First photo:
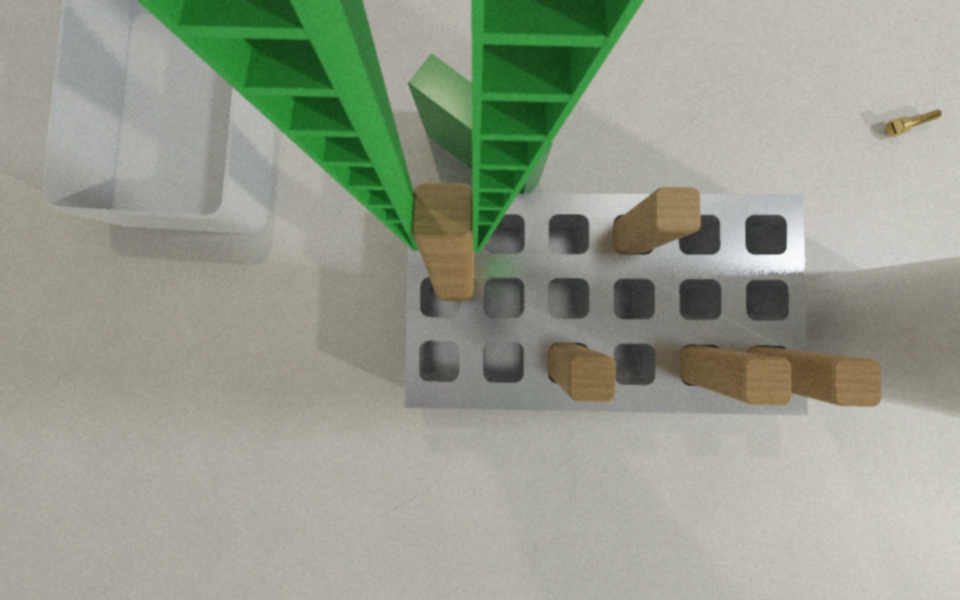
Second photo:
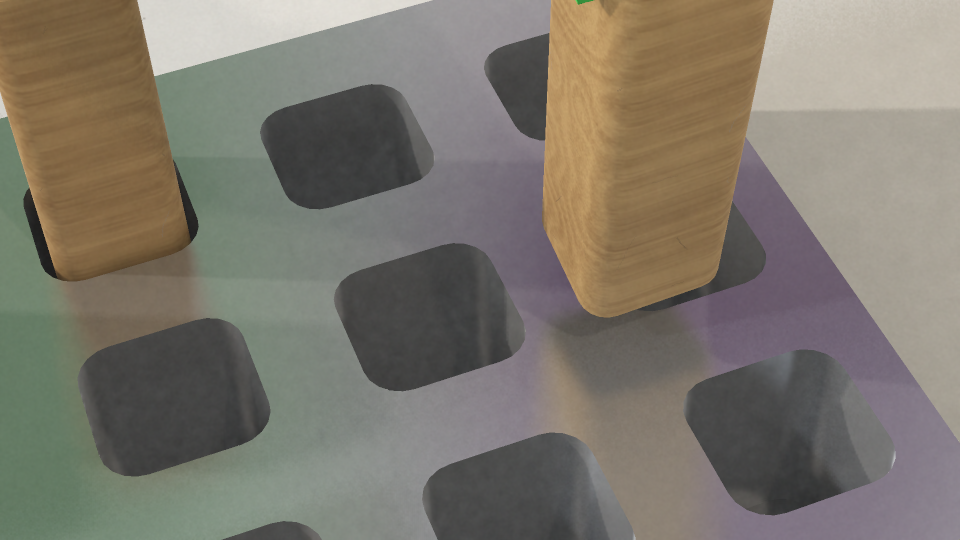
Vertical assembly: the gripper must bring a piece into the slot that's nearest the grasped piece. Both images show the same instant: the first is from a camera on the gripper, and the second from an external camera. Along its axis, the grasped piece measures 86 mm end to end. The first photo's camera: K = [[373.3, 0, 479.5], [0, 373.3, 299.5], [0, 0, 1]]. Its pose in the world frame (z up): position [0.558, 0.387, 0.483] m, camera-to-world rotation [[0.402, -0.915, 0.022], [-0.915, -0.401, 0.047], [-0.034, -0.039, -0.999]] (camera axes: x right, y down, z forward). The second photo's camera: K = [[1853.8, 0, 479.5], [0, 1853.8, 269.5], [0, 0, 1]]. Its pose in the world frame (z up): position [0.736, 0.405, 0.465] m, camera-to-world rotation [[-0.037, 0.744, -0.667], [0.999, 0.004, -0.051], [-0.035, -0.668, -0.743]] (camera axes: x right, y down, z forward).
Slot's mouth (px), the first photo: (440, 297)
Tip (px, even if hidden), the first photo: (455, 283)
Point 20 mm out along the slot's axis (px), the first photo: (434, 295)
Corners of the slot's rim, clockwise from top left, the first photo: (420, 276), (460, 277), (460, 317), (419, 317)
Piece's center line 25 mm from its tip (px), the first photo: (452, 269)
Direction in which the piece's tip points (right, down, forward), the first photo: [-0.02, 0.24, 0.97]
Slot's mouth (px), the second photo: (669, 239)
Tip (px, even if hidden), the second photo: (629, 244)
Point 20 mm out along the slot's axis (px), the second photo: (675, 138)
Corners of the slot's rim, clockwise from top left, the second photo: (563, 208), (707, 164), (779, 271), (628, 320)
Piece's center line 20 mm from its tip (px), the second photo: (639, 162)
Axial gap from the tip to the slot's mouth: 0.99 cm
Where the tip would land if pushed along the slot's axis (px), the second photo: (627, 292)
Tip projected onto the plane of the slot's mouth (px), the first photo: (457, 285)
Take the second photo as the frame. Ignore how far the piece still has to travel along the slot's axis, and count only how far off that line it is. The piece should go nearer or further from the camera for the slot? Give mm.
Further, 10.5 mm.
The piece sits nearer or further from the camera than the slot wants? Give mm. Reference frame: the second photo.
Nearer, 10.5 mm.
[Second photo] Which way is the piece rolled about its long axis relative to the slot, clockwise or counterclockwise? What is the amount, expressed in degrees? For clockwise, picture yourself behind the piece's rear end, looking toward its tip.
0 degrees
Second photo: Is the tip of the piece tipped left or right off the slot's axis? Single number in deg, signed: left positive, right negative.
3
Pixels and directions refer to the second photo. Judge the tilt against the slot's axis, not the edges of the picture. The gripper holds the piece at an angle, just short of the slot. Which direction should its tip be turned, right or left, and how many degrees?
Right, 3 degrees
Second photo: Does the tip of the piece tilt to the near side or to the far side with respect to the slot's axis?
Far side
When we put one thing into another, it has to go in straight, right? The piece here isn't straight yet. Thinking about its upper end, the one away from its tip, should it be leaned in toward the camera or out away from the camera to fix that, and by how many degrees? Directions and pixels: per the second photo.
Out away from the camera, 12 degrees.
